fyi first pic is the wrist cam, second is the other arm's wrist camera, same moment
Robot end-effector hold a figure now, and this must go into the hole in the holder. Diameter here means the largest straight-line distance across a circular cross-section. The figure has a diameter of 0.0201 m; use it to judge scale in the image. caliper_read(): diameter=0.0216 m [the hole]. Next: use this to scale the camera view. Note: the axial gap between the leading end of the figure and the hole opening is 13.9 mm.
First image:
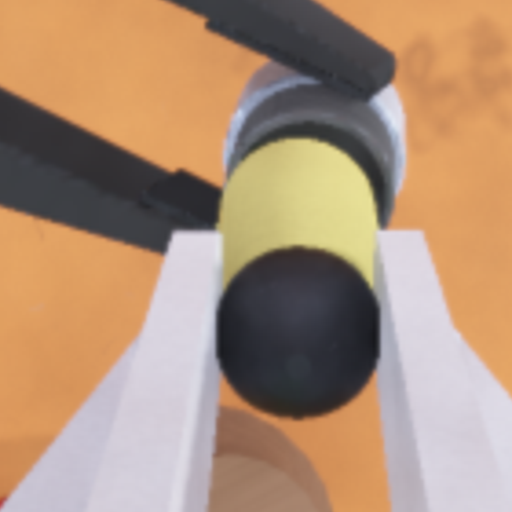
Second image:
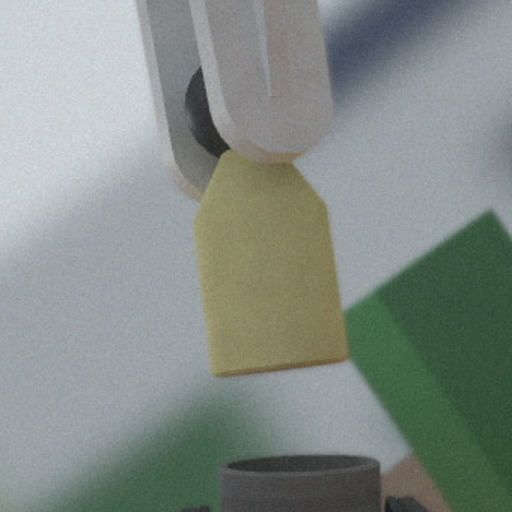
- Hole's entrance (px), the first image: [309, 194]
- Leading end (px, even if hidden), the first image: [297, 211]
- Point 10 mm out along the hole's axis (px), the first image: [305, 221]
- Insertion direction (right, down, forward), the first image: [0.03, -0.25, 0.97]
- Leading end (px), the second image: [280, 369]
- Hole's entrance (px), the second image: [299, 462]
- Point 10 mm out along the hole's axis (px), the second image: [296, 395]
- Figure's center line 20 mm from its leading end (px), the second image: [262, 235]
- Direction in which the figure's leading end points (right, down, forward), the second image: [0.12, 0.99, 0.02]
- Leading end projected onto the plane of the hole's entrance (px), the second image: [284, 464]
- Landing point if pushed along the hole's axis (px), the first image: [303, 175]
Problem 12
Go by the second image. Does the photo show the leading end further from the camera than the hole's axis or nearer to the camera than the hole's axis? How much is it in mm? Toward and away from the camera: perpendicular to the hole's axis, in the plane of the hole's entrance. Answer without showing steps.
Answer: 1.9 mm nearer
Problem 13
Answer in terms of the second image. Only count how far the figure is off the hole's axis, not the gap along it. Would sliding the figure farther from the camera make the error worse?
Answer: No
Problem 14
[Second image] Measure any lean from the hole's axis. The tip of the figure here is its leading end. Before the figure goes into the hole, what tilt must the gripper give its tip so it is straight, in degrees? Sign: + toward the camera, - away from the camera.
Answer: -1.7°
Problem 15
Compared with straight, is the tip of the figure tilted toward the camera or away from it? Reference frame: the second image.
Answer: The tip is tilted 1.7° toward the camera.
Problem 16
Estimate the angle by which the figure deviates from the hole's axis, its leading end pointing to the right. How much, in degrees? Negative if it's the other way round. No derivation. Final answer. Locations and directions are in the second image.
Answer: 4.5
